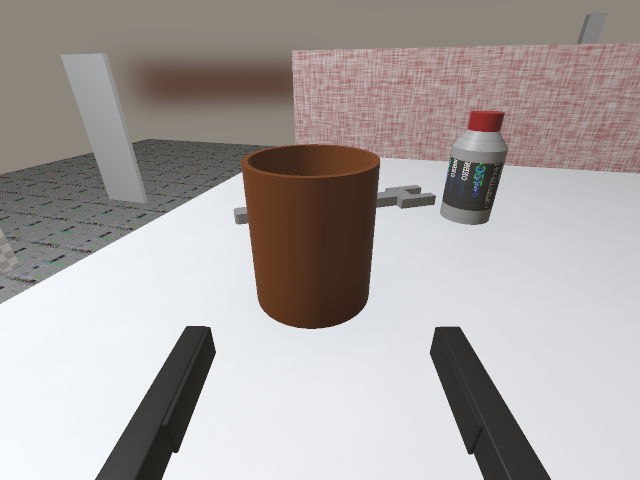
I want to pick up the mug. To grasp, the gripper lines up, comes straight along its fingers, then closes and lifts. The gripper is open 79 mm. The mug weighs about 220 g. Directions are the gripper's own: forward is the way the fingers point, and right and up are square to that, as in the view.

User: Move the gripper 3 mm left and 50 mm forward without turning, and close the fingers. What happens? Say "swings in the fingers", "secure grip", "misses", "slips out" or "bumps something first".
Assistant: misses
